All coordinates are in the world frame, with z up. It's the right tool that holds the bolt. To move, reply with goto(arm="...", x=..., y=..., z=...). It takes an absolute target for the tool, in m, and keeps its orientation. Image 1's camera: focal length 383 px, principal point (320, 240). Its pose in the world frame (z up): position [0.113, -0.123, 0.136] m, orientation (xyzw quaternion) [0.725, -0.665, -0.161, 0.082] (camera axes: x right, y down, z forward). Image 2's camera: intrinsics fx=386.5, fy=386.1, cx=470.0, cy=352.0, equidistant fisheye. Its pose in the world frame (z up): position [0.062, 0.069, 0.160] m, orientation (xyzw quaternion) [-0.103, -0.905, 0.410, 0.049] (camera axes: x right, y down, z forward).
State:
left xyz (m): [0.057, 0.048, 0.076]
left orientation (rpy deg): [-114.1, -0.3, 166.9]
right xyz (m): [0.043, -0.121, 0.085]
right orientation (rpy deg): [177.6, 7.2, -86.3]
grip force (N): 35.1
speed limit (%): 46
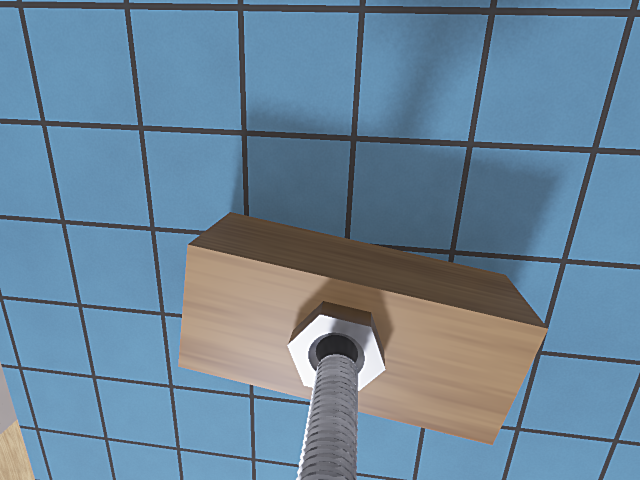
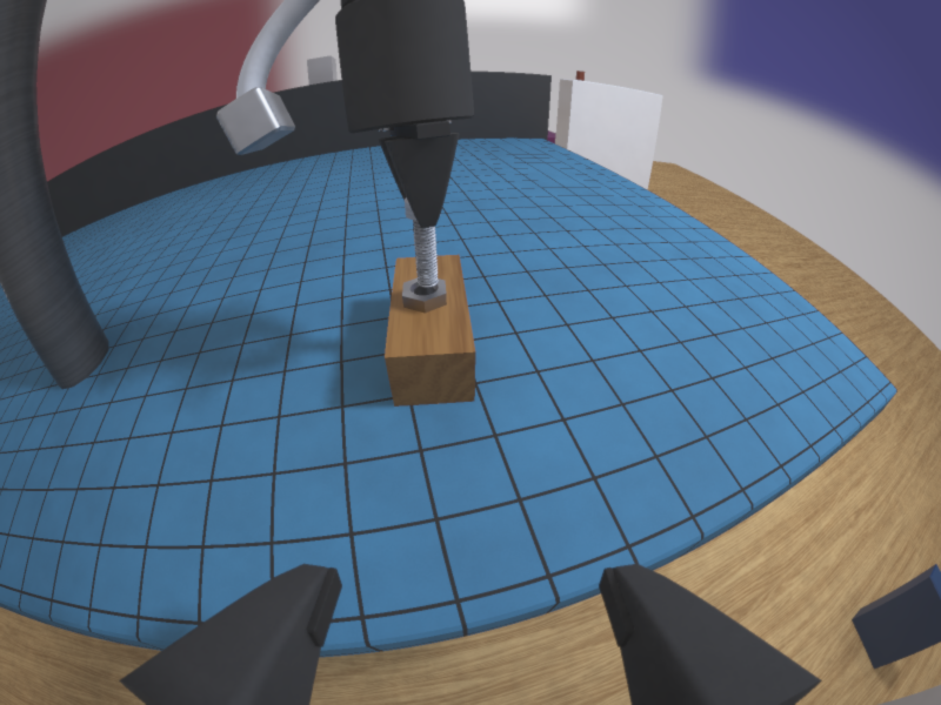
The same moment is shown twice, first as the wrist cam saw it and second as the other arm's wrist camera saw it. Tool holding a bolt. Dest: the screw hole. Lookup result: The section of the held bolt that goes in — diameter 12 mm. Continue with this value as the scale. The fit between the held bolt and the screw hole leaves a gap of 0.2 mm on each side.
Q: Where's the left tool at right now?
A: [0.057, 0.048, 0.076]

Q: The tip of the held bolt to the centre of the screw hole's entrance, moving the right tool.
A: goto(arm="right", x=0.045, y=-0.120, z=0.082)

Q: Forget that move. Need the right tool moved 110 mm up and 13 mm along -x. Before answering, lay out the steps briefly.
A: Now at [0.043, -0.121, 0.085]
Move by [-0.013, 0.000, 0.110]
x: 0.043 - 0.013 = 0.030
y: -0.121 + 0.000 = -0.121
z: 0.085 + 0.110 = 0.195
Final answer: goto(arm="right", x=0.030, y=-0.121, z=0.195)
